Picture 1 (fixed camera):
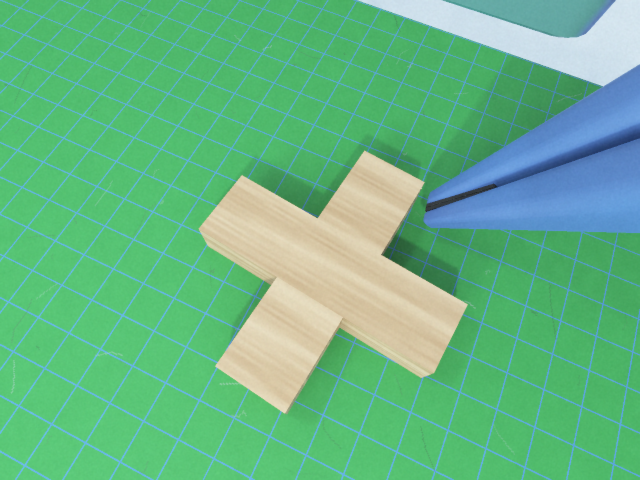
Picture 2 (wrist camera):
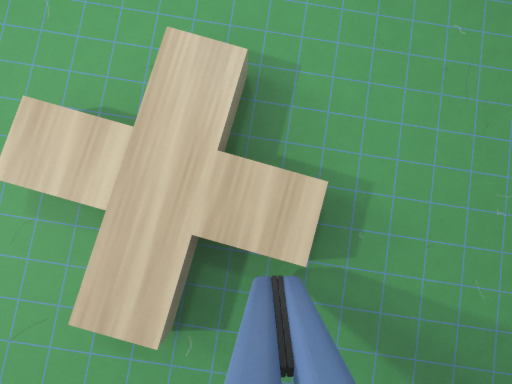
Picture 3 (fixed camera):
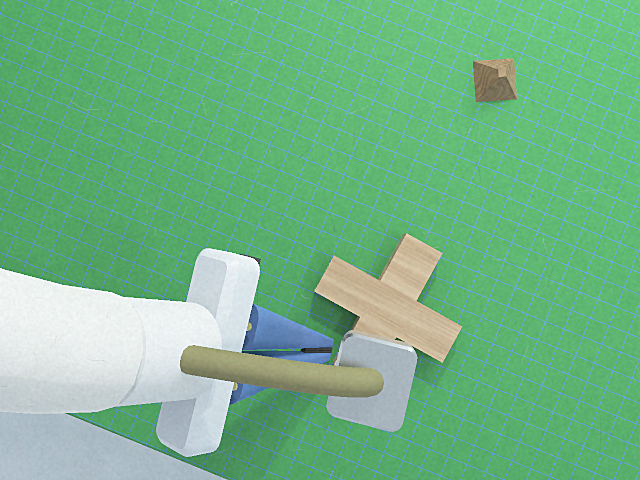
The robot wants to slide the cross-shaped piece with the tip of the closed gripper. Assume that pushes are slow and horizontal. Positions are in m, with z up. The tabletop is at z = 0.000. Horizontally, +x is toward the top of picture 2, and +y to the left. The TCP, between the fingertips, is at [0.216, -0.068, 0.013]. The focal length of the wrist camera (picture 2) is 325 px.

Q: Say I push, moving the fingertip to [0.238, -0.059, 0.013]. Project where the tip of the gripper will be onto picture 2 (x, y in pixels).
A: [252, 215]

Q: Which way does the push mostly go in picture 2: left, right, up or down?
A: up

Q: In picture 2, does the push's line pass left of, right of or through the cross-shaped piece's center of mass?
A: Right of it

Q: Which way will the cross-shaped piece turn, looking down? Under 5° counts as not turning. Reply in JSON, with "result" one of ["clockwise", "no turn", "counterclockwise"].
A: {"result": "counterclockwise"}

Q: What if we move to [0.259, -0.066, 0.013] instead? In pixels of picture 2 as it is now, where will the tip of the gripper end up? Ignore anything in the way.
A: [272, 156]
